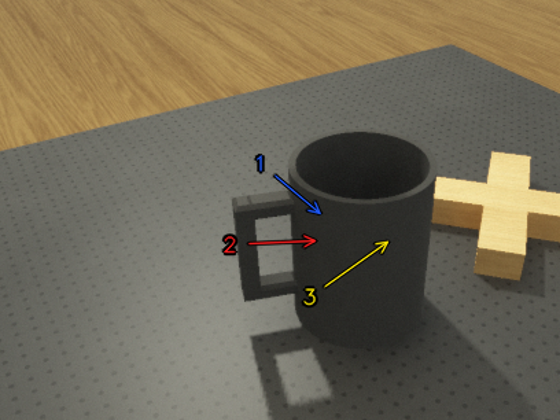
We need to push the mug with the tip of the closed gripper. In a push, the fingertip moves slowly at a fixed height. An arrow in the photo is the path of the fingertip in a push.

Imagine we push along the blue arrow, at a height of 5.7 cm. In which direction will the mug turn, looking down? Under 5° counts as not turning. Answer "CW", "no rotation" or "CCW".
CCW
